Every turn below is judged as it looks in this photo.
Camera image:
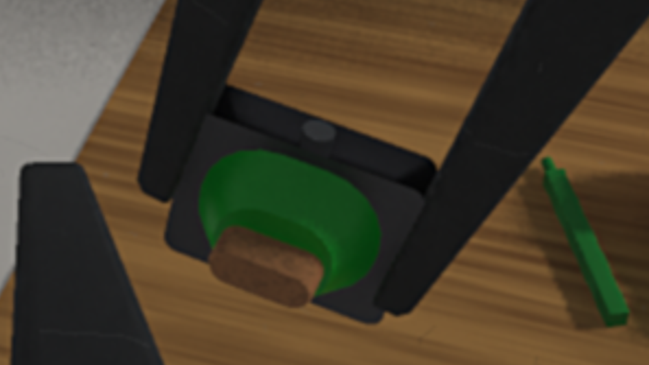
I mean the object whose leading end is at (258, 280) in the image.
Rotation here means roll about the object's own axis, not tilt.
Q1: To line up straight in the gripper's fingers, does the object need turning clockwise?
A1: Yes
